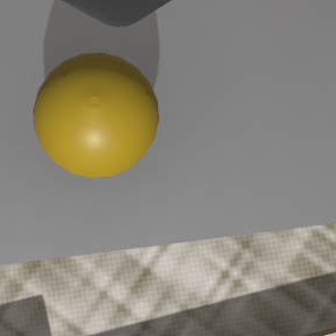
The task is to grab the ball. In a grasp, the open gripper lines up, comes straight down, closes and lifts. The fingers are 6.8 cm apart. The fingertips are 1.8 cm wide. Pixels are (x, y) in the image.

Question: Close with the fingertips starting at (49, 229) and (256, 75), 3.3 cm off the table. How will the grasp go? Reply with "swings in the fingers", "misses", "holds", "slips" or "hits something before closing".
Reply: misses
